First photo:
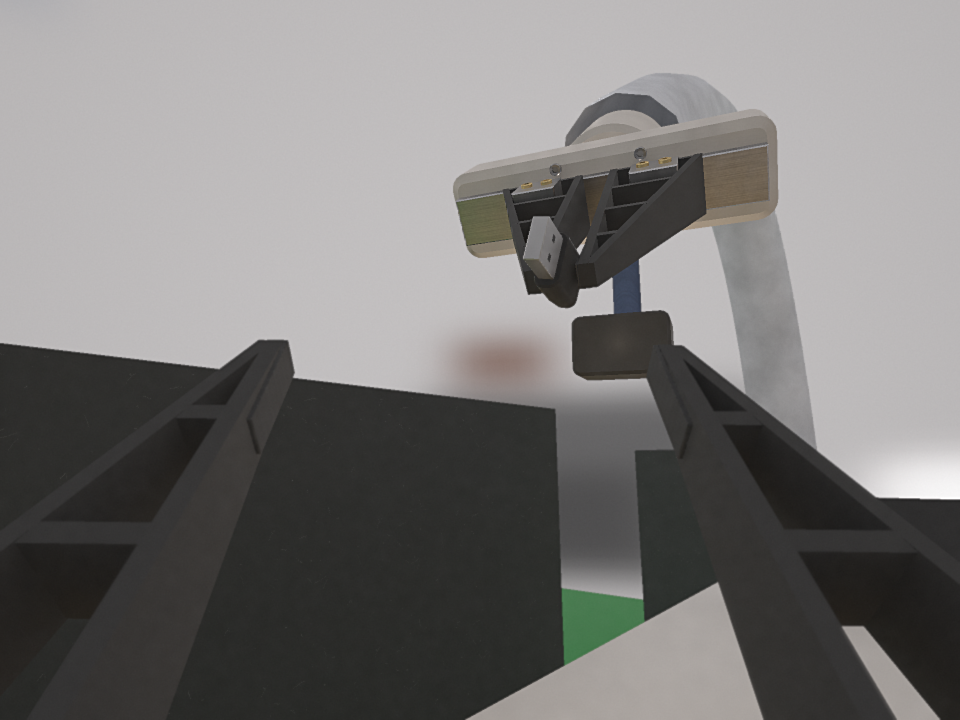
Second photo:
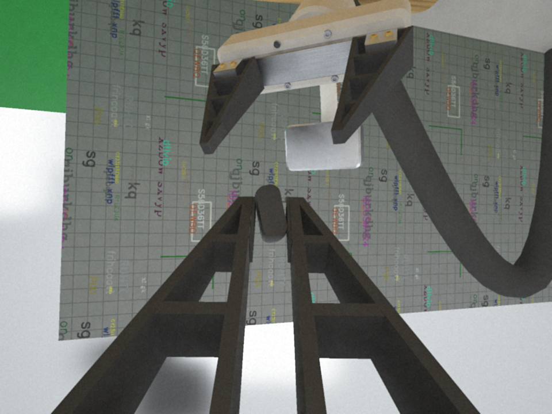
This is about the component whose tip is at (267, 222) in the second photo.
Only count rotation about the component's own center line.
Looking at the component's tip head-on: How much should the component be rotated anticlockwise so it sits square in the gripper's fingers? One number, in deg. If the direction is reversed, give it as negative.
12
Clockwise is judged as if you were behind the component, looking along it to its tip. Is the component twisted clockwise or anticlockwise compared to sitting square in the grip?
anticlockwise
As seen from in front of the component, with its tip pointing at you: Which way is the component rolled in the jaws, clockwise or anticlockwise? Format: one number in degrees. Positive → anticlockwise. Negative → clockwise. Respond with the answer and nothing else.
-12
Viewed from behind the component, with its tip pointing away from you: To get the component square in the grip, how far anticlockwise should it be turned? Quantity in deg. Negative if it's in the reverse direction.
-12
